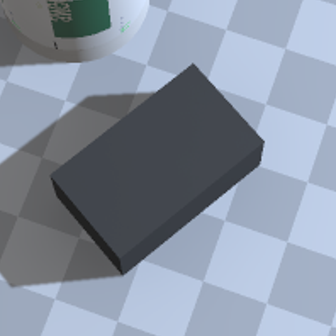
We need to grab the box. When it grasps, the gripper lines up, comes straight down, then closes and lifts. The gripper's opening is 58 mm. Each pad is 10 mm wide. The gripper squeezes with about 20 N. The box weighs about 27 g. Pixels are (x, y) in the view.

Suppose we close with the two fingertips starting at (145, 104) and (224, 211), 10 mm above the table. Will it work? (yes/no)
yes
